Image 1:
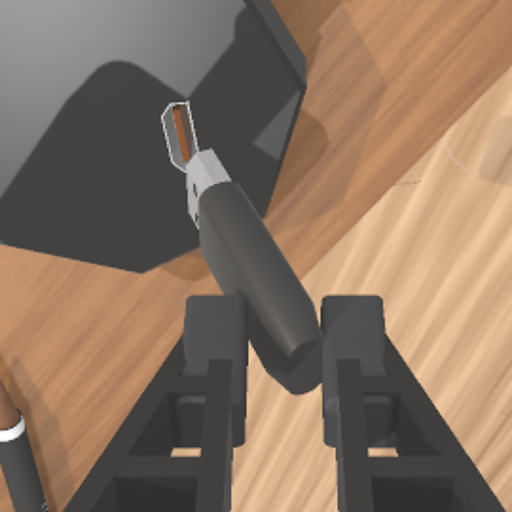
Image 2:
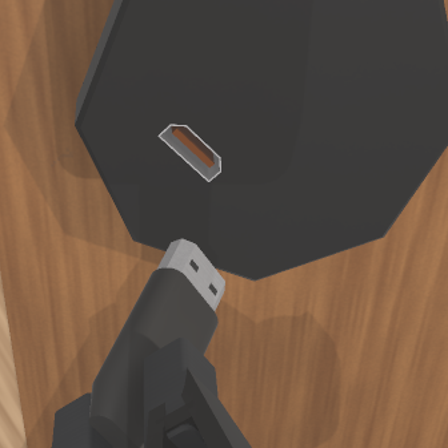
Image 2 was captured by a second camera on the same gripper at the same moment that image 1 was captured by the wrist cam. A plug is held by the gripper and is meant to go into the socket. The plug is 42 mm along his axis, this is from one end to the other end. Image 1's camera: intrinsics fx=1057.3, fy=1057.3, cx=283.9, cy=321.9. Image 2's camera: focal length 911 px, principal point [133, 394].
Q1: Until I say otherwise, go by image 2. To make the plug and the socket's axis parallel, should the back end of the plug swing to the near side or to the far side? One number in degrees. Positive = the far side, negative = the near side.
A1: -7
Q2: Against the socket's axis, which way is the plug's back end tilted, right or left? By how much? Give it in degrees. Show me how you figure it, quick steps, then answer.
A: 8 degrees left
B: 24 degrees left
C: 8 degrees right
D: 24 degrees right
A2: Tip at [202, 265]
30 mm back along its center line: [143, 383]
If it were straight, that would be at [214, 371]
The difference has a component of 72.7 px left
At about 6.01 px/mm, that's 72.7 / 6.01 = 12.1 mm
Its back end leans asin(12.1 / 30) = 24° that way, so its tip points right
So: B
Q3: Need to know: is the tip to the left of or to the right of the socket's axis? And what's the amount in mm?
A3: 1.0 mm left
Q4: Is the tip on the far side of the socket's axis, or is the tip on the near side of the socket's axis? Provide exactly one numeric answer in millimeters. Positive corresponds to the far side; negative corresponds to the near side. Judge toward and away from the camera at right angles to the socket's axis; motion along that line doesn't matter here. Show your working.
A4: Image 2: tip at [202, 265], socket at [193, 150]
Image 1: tip at [199, 185], socket at [181, 138]
Let g be the gap along the axis, d the offset away from image 2's camera, and s the offset to the right in image 2
s ≈ -1.0 mm
In image 2 it looks 20.9 mm out along the axis: 0.48 g + 0.88 d = 20.9
In image 1 it looks 6.9 mm out along the axis: 0.53 g - 0.8 d - 0.28 s = 6.9
Solving: g = 26.5 mm, d = 9.3 mm
So: 9.3
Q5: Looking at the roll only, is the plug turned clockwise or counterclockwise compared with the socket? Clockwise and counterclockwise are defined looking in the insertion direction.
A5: Clockwise
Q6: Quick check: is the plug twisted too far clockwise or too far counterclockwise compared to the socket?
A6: clockwise
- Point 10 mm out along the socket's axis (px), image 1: [176, 168]
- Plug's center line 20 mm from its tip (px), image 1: [246, 264]
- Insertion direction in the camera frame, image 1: [0.00, -0.67, 0.75]
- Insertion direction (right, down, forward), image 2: [-0.01, -0.68, 0.73]
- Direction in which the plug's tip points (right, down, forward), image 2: [0.37, -0.75, 0.55]
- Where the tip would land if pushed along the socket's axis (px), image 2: [193, 191]
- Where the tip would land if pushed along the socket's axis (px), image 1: [208, 102]
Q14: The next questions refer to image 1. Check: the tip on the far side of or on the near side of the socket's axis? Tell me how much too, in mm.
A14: 8.5 mm to the near side
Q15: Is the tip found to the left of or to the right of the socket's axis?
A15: Right
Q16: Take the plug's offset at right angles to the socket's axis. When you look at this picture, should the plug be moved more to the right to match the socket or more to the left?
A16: left
